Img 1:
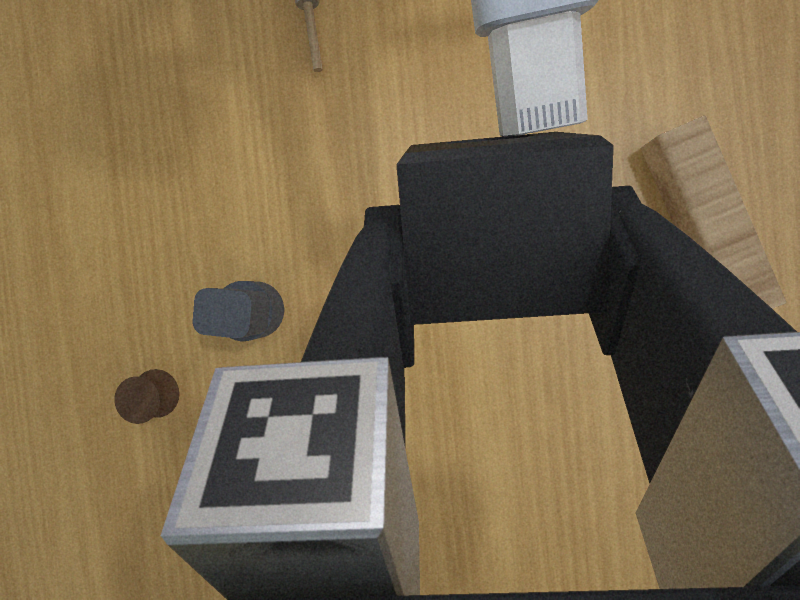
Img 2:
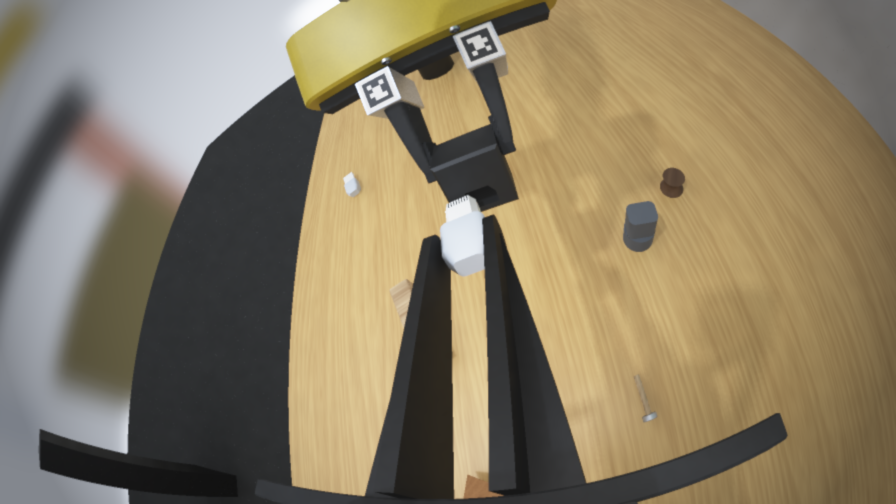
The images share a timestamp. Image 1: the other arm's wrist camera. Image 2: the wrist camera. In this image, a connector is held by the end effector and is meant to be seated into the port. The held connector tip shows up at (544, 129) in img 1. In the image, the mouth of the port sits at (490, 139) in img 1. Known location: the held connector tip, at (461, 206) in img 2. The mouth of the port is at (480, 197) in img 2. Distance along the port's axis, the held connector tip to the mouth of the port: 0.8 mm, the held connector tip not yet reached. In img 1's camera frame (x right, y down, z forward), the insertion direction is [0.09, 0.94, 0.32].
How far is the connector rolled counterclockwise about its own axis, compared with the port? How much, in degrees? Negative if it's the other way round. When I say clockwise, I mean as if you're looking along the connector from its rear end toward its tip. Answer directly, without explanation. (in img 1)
0
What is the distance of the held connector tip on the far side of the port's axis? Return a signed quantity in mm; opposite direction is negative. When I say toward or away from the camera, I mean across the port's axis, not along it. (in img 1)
2.0
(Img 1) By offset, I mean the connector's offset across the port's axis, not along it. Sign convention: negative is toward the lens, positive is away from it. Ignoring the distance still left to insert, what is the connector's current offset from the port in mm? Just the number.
2.0
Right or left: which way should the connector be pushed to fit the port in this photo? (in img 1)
It should be pushed to the left.
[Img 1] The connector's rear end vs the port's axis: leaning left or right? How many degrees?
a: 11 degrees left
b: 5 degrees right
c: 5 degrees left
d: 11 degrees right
c
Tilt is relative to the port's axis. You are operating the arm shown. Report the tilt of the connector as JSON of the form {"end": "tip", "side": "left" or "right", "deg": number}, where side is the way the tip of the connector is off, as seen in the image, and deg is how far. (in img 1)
{"end": "tip", "side": "right", "deg": 5}
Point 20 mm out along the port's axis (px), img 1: (486, 10)
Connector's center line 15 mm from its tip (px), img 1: (535, 34)
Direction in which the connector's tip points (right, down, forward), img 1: [0.18, 0.93, 0.31]
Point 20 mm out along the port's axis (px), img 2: (482, 225)
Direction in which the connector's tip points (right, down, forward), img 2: [-0.06, -0.63, 0.78]
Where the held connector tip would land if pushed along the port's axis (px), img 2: (461, 205)
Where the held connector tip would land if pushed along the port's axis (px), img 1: (544, 134)
